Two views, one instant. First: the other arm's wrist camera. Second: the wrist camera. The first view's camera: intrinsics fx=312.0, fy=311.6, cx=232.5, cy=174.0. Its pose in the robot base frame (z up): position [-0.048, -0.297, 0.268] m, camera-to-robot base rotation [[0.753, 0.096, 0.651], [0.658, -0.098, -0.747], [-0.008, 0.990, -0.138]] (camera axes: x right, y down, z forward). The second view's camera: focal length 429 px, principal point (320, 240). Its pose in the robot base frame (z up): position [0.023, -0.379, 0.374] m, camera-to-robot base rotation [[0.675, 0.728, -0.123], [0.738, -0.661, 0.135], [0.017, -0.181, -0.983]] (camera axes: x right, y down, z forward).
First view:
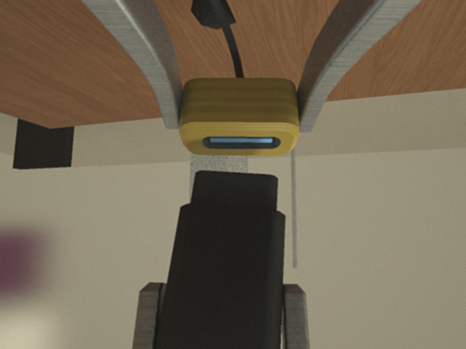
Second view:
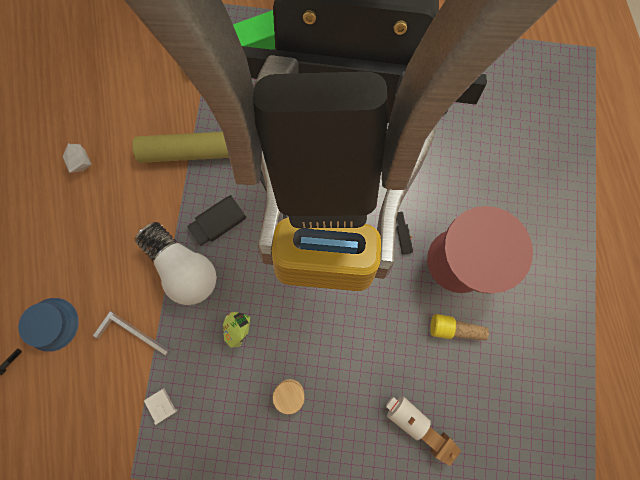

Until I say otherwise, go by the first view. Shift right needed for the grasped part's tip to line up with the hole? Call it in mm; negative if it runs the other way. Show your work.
Leading end at (236, 177), hole at (241, 142)
Gap along the axis ≈ 11.1 mm
Pushed straight in, it lands at (236, 139)
Its miss has a component of 4.3 px left
Scale that way ≈ 3.63 px/mm
Offset = 4.3 / 3.63 = 1.2 mm
Answer: 1.2
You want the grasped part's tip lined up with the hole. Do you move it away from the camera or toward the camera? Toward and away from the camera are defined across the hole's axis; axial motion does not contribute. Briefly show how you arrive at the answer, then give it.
The first view: leading end at (236, 177), hole at (241, 142)
The second view: leading end at (328, 217), hole at (329, 241)
Let g be the gap along the axis, d the offset away from the first view's camera, and s the offset to the right in the first view
s ≈ -1.2 mm
In the first view it looks 8.8 mm out along the axis: 0.87 g + 0.49 d = 8.8
In the second view it looks 6.4 mm out along the axis: 0.44 g - 0.9 d + 0.03 s = 6.4
Solving: g = 11.1 mm, d = -1.7 mm
Answer: Away
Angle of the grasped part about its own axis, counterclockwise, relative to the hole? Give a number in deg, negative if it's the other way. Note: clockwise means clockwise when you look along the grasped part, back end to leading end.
4
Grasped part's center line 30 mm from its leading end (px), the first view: (223, 301)
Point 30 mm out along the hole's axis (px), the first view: (240, 252)
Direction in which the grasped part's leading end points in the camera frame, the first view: [0.10, -0.91, 0.40]
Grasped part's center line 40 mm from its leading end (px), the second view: (321, 117)
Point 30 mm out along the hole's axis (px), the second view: (336, 186)
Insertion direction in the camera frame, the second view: [-0.04, 0.44, 0.90]
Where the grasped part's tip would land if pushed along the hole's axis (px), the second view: (326, 235)
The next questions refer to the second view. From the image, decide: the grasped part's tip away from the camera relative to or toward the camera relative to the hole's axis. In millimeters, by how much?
Away, 1.7 mm
